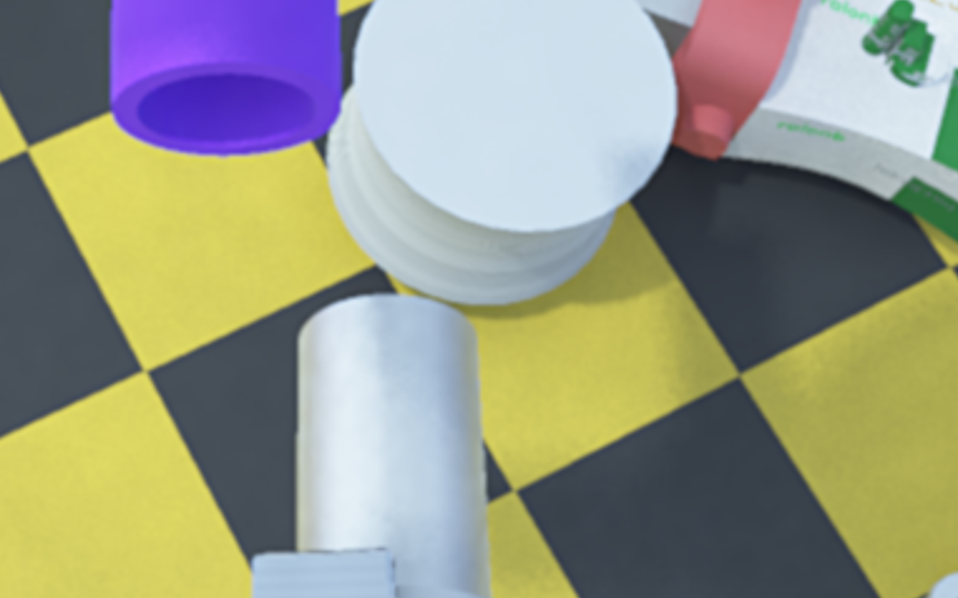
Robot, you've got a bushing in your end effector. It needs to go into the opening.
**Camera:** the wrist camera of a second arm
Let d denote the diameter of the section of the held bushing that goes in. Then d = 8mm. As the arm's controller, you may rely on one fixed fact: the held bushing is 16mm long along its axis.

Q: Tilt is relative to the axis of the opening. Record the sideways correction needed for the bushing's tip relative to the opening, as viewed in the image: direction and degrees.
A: Left, 2°
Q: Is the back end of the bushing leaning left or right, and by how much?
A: Left, 2°
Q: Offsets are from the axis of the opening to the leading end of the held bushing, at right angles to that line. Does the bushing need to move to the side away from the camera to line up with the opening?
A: Yes
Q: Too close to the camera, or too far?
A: Too close.
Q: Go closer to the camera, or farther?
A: Farther.
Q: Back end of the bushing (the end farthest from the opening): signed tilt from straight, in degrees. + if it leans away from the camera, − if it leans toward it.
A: -14°
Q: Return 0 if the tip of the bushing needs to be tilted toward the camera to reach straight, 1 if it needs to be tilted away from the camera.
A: 0
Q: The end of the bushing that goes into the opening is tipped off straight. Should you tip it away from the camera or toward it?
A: toward
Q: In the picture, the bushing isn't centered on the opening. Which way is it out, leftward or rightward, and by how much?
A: Rightward, 7.2 mm
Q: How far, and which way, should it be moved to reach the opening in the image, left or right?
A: 7.2 mm left
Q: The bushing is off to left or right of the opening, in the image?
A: Right
